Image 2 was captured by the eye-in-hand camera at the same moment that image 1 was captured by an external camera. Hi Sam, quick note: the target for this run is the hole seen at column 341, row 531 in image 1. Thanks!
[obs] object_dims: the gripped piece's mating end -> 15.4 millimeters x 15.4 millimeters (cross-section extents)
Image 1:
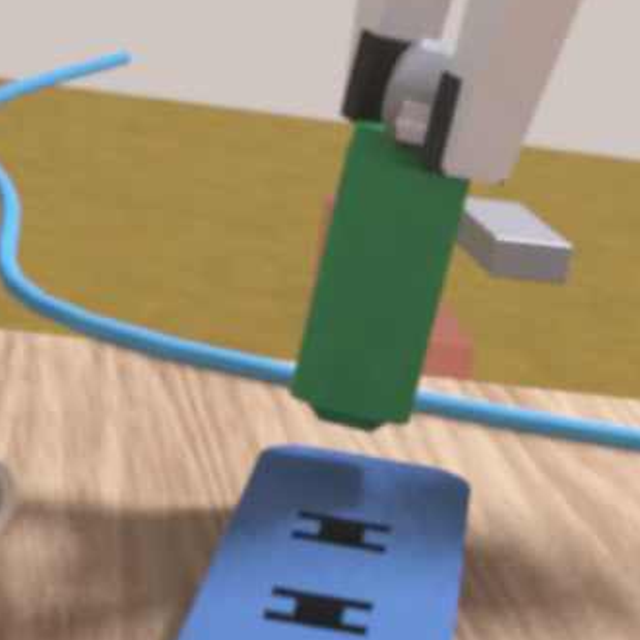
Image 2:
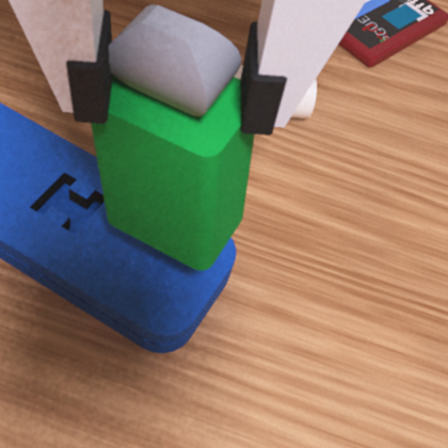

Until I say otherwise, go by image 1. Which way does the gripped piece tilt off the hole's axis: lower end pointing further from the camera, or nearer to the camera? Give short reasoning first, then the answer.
If it were straight, the gripped piece would be seen about 75° from end-on
It's seen about 71° from end-on
Its rear end leans 75 - 71 = 4° nearer to the camera, so its lower end points further from the camera
Final answer: further
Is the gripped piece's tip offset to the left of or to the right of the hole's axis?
left
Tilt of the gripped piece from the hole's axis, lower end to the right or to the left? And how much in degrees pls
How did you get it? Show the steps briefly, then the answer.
Lower end at (346, 418)
50 mm back along its center line: (411, 156)
If it were straight, that would be at (388, 148)
The difference has a component of 23.2 px to the right
At about 5.69 px/mm, that's 23.2 / 5.69 = 4.1 mm
Its rear end leans asin(4.1 / 50) = 5° that way, so its lower end points to the left
Final answer: left, 5°
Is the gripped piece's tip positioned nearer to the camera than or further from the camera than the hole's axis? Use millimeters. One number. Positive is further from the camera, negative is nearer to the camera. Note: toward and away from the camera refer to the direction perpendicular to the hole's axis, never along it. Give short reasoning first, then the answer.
Image 1: lower end at (346, 418), hole at (341, 531)
Image 2: lower end at (175, 229), hole at (69, 202)
Let g be the gap along the axis, d the offset away from image 1's camera, and s the offset to the right in image 1
s ≈ -2.2 mm
In image 1 it looks 20.4 mm out along the axis: 0.95 g + 0.3 d = 20.4
In image 2 it looks 27.6 mm across the axis (right is positive): 0.79 d - 0.62 s = 27.6
Solving: g = 11.0 mm, d = 33.2 mm
Final answer: 33.2
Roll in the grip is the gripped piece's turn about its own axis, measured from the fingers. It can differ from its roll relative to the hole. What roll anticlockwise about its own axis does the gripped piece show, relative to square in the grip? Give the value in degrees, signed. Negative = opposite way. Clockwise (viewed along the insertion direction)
-29
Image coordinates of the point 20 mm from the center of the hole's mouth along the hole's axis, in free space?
(359, 419)
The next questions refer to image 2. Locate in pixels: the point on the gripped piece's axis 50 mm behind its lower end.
(173, 100)
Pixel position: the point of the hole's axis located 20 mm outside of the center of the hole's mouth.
(66, 157)
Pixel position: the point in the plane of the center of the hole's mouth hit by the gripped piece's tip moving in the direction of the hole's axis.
(171, 250)
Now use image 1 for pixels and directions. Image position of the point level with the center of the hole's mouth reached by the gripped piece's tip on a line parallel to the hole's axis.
(337, 475)
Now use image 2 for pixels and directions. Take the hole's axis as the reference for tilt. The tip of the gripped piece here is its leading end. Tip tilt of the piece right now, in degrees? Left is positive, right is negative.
-6°
